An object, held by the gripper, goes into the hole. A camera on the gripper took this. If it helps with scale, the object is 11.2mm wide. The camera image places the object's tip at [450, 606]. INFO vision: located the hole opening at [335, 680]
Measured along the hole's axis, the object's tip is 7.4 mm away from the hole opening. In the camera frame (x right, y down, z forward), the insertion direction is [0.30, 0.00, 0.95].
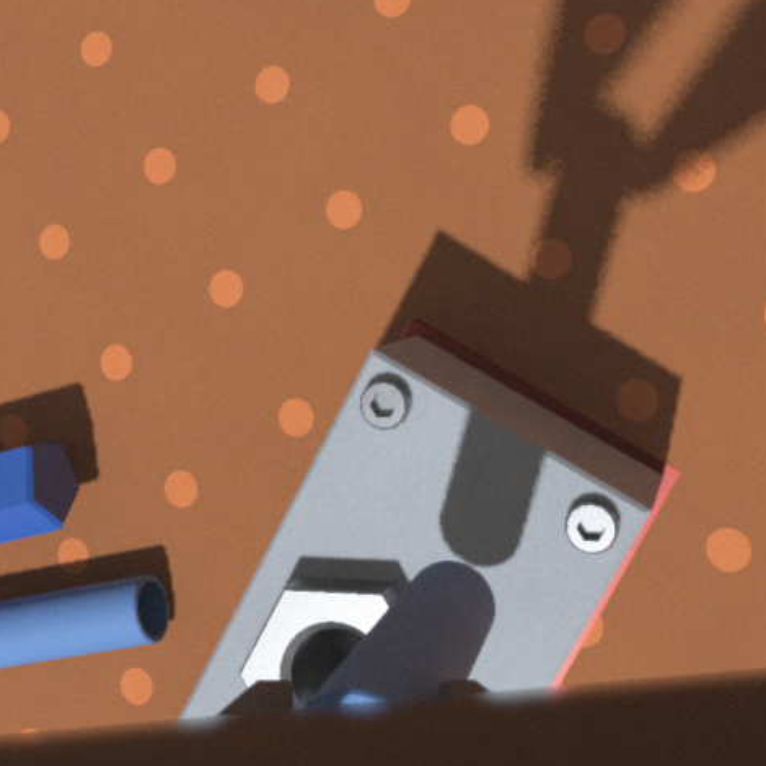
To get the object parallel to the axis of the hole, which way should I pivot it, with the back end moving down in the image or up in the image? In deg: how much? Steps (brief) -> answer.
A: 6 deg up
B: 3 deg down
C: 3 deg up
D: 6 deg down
Tip at [450, 606]
30 mm back along its center line: [410, 669]
If it were straight, that would be at [386, 684]
The difference has a component of 17.2 px up in the image
At about 9.87 px/mm, that's 17.2 / 9.87 = 1.7 mm
Its back end leans asin(1.7 / 30) = 3° that way, so its tip points down in the image
Final answer: B

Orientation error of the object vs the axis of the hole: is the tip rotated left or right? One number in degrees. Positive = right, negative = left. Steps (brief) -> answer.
Tip at [450, 606]
30 mm back along its center line: [410, 669]
If it were straight, that would be at [386, 684]
The difference has a component of 23.1 px right
At about 9.62 px/mm, that's 23.1 / 9.62 = 2.4 mm
Its back end leans asin(2.4 / 30) = 5° that way, so its tip points left
Final answer: -5

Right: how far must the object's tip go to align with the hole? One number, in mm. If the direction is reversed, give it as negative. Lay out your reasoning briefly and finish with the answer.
Tip at [450, 606], hole at [335, 680]
Gap along the axis ≈ 7.4 mm
Pushed straight in, it lands at [462, 591]
Its miss has a component of 127.7 px right
Scale that way ≈ 7.44 px/mm
Offset = 127.7 / 7.44 = 17.2 mm
Final answer: -17.2

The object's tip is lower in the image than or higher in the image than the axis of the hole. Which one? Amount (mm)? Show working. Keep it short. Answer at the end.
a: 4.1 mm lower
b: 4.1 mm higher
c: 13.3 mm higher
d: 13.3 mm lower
Tip at [450, 606], hole at [335, 680]
Gap along the axis ≈ 7.4 mm
Pushed straight in, it lands at [462, 591]
Its miss has a component of 101.4 px up in the image
Scale that way ≈ 7.63 px/mm
Offset = 101.4 / 7.63 = 13.3 mm
Final answer: c
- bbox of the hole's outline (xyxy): [288, 630, 383, 731]
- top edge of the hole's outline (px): [335, 630]
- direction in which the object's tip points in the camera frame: [0.22, 0.05, 0.97]
